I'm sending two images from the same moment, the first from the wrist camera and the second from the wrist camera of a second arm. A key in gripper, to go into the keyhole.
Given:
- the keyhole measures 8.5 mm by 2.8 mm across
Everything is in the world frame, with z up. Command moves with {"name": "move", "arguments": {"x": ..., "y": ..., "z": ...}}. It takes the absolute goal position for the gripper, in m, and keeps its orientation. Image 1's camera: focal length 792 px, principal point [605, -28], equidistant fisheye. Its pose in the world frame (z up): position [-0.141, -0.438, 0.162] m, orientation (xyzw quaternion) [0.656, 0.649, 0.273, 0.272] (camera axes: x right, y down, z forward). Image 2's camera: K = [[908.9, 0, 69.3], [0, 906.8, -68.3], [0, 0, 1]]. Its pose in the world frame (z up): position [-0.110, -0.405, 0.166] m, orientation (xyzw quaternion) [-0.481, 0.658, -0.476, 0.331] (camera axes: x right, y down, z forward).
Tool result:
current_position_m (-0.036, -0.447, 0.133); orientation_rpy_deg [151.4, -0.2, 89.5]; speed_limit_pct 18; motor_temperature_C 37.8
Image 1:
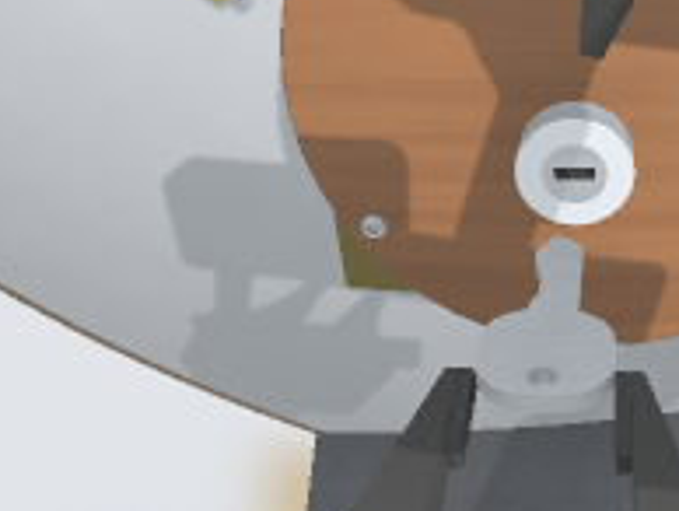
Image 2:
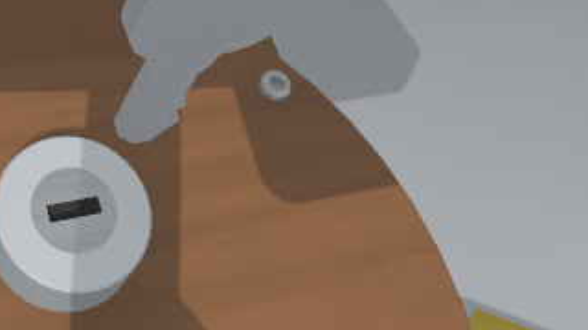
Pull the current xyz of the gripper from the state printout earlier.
(-0.036, -0.447, 0.133)
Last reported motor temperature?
37.8 C
